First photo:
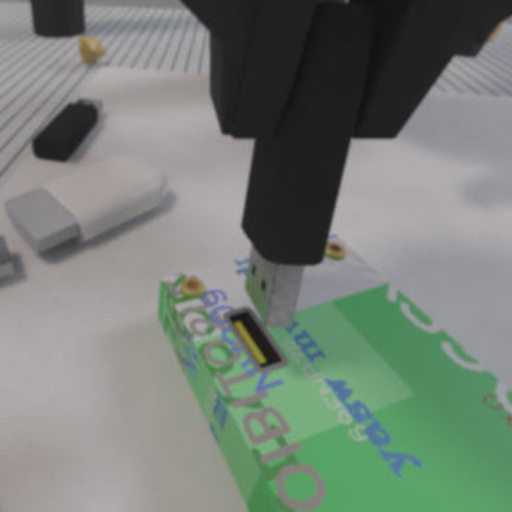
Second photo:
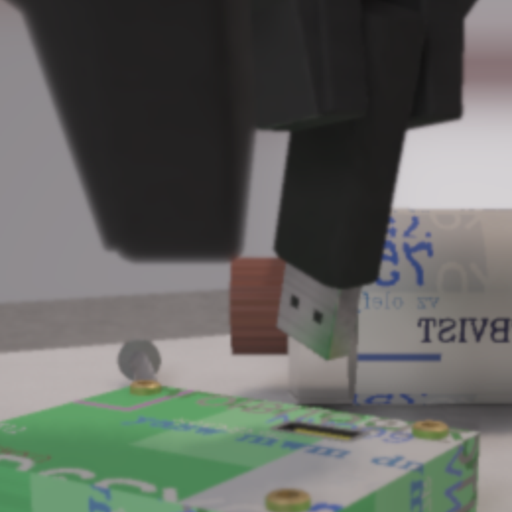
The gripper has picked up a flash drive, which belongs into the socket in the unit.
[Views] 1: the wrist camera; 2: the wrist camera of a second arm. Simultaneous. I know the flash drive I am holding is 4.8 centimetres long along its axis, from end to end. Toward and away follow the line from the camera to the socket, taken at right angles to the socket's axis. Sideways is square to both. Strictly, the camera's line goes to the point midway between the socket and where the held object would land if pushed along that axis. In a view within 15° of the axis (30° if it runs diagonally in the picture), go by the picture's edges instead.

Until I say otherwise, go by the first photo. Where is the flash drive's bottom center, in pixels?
(265, 307)

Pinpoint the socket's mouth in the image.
(254, 337)

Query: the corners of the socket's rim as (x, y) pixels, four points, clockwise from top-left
(227, 316), (247, 310), (283, 361), (261, 368)

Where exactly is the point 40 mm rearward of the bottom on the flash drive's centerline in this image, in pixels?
(312, 69)

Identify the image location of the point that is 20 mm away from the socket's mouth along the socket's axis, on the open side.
(274, 265)

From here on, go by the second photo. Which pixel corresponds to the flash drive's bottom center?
(312, 342)

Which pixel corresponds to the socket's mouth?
(319, 430)

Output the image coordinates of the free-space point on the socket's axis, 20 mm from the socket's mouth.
(320, 295)

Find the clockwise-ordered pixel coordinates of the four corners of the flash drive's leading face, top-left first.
(275, 327), (298, 322), (350, 356), (326, 362)

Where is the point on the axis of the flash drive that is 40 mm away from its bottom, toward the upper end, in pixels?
(357, 68)

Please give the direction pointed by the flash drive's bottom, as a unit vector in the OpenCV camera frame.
[-0.16, 0.87, 0.47]

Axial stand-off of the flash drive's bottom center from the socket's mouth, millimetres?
12.8 mm

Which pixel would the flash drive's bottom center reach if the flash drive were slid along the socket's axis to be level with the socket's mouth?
(311, 426)

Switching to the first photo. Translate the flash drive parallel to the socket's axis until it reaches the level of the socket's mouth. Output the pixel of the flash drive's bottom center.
(253, 350)

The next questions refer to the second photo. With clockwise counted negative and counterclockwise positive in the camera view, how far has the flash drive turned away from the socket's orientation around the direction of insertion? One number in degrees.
-18°

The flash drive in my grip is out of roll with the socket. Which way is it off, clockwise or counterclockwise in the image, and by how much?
Clockwise, by 18°.

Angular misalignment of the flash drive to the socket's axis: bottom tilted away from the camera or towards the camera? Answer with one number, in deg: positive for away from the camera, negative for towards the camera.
16

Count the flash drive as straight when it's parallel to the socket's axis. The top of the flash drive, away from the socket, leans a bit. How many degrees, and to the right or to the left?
8° to the right

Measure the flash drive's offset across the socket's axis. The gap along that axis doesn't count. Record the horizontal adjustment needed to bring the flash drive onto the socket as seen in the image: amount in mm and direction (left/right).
1.1 mm right

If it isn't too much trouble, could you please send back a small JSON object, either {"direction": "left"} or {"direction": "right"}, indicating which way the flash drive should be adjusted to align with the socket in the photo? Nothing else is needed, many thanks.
{"direction": "right"}

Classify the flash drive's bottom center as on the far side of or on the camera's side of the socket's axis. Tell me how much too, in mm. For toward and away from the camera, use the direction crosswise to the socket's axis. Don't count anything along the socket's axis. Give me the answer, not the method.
Far side, 2.8 mm

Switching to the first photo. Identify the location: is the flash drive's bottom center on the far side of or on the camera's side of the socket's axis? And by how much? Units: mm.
Camera's side, 3.0 mm

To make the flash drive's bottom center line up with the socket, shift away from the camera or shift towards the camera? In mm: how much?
Away, 3.0 mm
